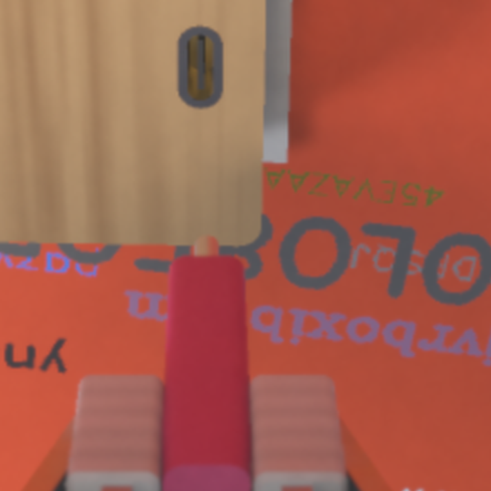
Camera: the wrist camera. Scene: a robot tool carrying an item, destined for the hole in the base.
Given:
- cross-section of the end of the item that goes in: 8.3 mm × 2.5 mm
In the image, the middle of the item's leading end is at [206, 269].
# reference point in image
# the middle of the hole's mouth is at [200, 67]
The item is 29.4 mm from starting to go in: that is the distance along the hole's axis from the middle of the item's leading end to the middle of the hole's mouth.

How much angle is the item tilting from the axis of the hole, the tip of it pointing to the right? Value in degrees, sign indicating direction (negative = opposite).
-1
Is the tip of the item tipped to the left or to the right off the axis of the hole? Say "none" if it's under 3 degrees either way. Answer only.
none
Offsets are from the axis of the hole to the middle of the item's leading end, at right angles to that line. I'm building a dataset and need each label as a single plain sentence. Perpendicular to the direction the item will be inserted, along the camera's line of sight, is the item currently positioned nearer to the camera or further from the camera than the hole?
It is positioned further from the camera.
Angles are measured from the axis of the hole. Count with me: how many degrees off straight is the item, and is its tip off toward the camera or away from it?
7 degrees, away from the camera.
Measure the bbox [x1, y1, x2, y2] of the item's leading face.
[194, 234, 219, 303]
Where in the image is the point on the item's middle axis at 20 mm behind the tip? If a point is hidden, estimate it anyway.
[206, 380]
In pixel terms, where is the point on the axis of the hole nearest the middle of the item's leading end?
[189, 212]
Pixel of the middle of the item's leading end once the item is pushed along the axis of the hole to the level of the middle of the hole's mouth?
[214, 120]
